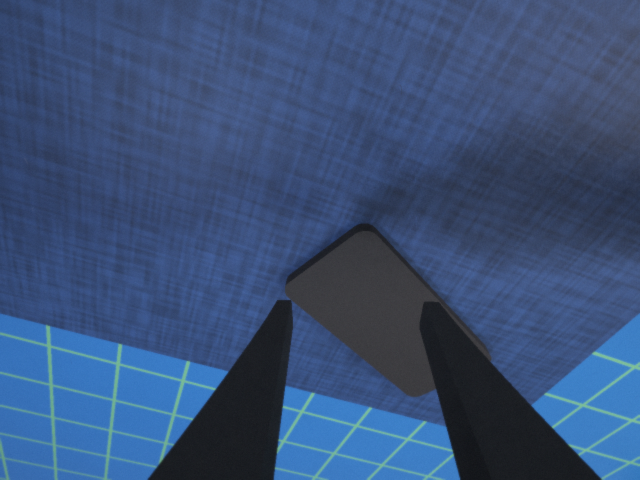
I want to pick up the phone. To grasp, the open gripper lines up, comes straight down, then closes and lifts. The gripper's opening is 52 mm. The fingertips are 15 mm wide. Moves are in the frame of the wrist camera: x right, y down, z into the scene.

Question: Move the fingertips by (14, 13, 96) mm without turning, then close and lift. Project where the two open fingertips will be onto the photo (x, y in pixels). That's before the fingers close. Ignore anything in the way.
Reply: (324, 301) and (400, 302)

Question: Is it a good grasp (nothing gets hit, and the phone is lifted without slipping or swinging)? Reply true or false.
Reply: false
